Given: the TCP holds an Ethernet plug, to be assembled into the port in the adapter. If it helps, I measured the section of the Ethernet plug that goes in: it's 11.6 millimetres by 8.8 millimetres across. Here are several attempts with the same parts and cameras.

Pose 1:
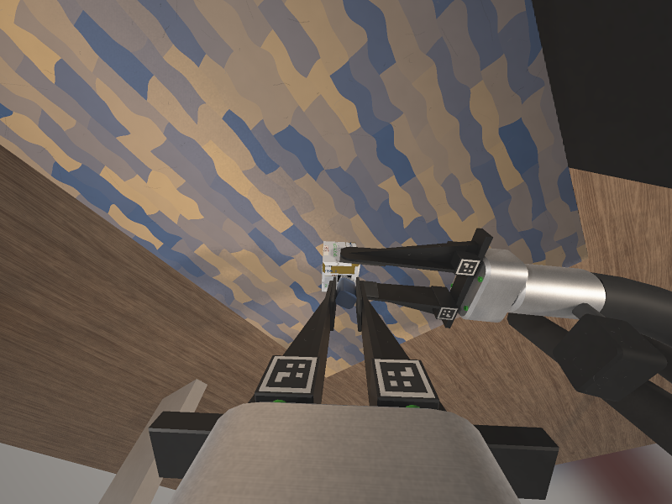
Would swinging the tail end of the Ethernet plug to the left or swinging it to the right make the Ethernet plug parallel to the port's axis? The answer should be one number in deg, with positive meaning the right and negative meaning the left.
2.6
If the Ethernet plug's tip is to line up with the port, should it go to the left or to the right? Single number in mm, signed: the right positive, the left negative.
-2
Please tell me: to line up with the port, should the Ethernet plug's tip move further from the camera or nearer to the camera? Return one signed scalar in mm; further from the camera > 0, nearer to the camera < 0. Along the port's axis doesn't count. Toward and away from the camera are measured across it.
0
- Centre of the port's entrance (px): (344, 278)
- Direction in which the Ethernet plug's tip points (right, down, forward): [0.05, -0.21, 0.98]

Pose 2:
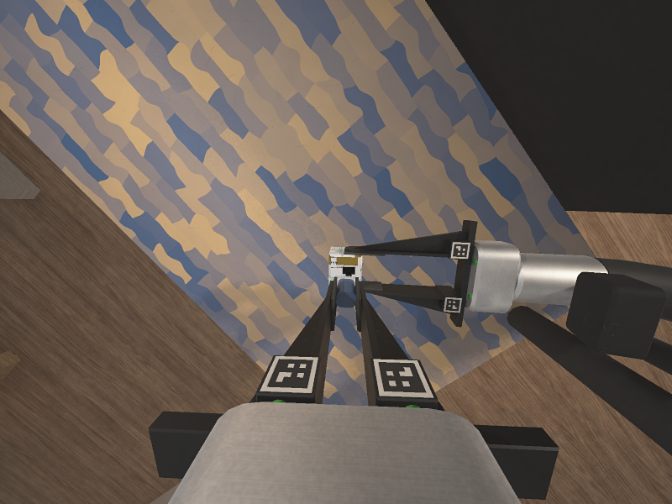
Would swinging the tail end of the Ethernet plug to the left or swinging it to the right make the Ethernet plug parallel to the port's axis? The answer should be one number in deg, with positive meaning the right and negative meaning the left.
1.1
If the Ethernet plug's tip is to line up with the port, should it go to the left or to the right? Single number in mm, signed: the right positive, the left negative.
3
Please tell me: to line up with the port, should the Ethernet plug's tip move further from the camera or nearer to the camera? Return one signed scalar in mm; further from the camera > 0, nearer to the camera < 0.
-1
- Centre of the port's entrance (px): (348, 270)
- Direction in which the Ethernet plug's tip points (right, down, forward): [0.05, -0.21, 0.98]

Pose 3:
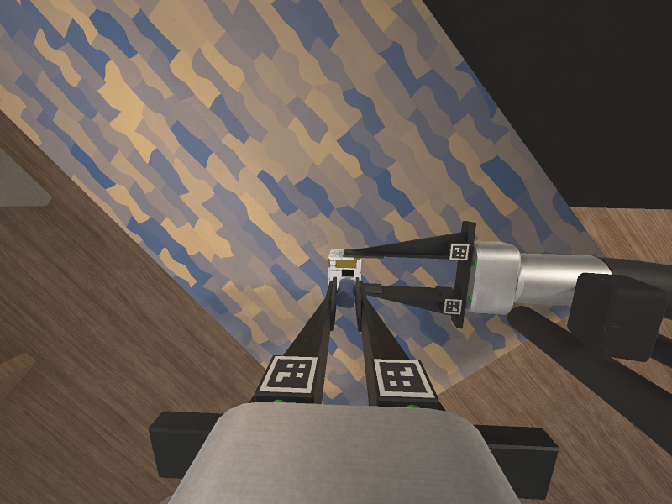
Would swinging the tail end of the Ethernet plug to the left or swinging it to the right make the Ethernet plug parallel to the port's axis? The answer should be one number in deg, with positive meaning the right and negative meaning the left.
3.0
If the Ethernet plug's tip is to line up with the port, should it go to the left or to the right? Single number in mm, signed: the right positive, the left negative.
0
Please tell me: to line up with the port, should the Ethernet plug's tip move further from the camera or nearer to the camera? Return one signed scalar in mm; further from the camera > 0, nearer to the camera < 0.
2
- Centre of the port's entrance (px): (348, 273)
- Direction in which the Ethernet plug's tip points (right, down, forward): [0.10, -0.21, 0.97]

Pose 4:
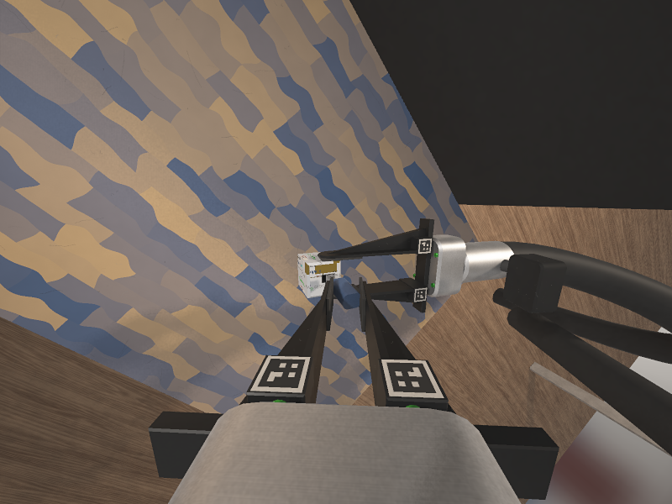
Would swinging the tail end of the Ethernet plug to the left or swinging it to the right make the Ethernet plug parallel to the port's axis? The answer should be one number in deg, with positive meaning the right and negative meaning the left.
0.9
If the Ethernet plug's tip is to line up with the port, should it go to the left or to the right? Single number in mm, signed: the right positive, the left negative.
0
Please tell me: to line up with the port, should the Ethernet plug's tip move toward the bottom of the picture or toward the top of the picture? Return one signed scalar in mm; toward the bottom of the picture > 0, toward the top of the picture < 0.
4
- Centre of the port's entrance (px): (328, 278)
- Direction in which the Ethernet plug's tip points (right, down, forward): [-0.35, -0.29, 0.89]

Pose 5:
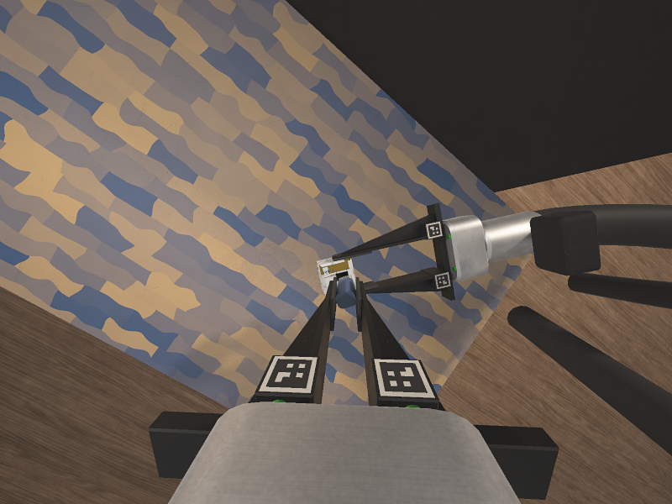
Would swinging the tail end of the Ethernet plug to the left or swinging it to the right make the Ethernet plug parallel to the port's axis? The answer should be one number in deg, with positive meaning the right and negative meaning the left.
13.0
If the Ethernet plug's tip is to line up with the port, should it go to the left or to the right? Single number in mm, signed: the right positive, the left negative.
2
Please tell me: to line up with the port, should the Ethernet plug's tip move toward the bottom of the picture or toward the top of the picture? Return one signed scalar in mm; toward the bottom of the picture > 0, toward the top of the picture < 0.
1
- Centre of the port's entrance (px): (342, 276)
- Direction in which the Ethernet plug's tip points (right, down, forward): [0.05, -0.21, 0.98]

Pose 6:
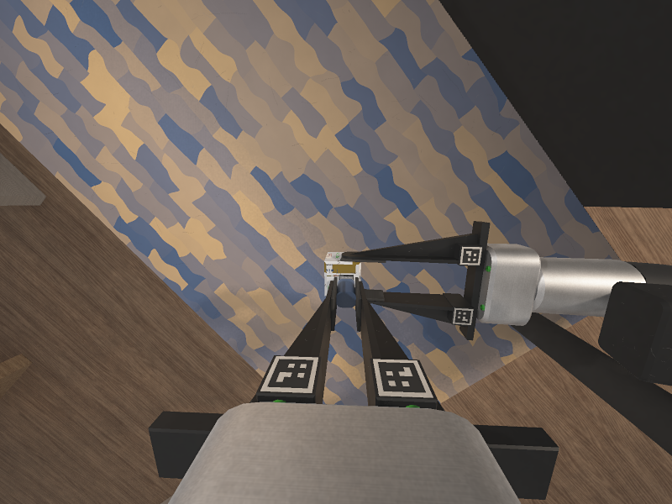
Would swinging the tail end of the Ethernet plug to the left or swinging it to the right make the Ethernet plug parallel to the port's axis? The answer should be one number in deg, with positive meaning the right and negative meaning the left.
0.0
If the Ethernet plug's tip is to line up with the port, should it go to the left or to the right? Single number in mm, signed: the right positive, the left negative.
0
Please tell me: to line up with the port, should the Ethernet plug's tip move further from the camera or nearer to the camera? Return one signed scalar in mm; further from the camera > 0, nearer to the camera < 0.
0
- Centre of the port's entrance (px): (346, 279)
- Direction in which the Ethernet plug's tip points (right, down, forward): [0.05, -0.21, 0.98]

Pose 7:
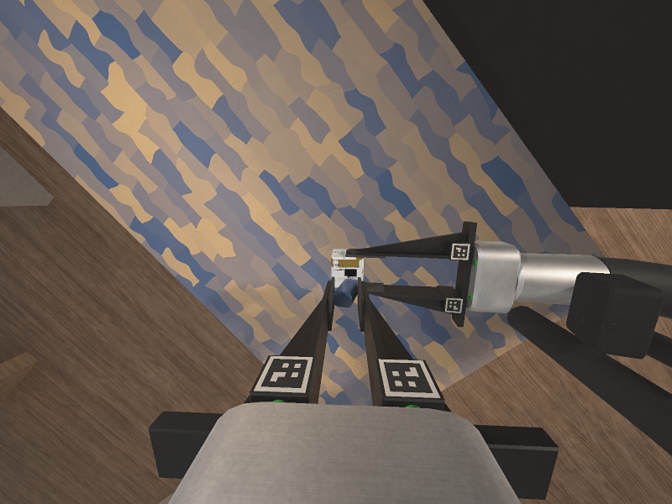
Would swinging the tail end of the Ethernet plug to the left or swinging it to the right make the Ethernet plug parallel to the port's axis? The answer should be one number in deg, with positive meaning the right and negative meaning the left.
14.4
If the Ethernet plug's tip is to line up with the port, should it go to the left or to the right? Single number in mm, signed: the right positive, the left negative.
-4
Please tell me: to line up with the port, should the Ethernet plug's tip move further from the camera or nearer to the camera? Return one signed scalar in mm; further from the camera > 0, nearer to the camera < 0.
2
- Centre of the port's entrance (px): (350, 272)
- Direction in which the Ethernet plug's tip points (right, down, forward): [0.30, -0.20, 0.93]

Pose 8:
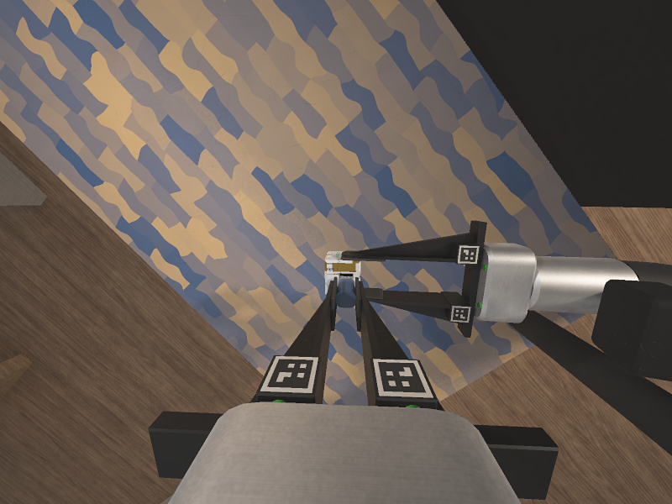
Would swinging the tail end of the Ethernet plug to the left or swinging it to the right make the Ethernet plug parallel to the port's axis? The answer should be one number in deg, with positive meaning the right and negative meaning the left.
0.5
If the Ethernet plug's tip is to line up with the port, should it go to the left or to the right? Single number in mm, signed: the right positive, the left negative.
0
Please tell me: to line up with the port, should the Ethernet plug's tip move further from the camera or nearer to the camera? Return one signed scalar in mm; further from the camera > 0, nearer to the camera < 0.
0
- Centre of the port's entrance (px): (346, 277)
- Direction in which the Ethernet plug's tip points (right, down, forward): [0.06, -0.21, 0.98]
